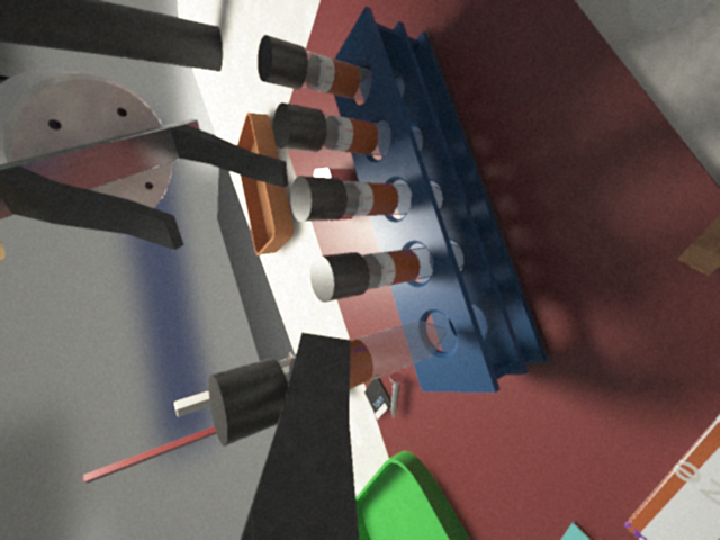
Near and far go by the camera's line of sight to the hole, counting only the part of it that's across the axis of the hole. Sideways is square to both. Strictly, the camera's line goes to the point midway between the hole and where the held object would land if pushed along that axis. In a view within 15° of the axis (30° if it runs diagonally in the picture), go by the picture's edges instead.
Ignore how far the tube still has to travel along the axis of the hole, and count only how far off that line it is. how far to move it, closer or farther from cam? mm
farther, 6.6 mm
